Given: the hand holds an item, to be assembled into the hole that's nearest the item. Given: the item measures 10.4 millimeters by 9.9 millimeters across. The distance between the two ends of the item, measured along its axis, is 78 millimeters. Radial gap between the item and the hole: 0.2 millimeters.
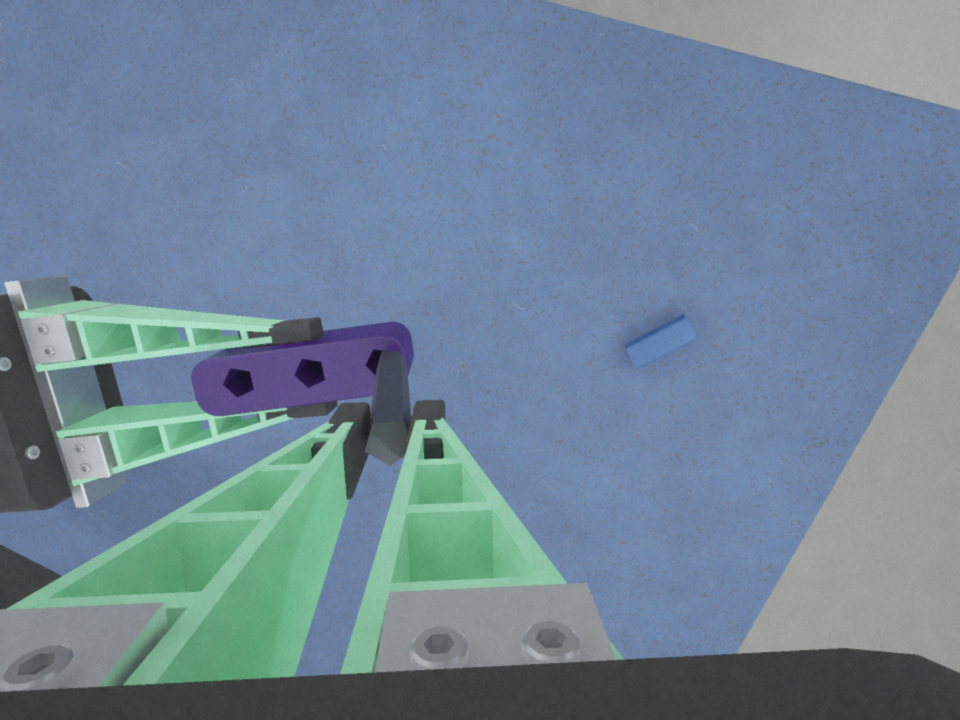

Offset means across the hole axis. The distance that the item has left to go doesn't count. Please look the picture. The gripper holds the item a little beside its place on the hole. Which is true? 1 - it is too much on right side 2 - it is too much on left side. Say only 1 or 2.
1

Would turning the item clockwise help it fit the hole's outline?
Yes.

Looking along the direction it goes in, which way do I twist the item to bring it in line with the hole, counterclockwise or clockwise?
Twist it 11° clockwise.

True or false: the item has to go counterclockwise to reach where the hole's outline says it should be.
False.

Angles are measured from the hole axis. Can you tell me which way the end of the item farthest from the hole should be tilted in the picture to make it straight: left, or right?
Left

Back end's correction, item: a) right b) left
b
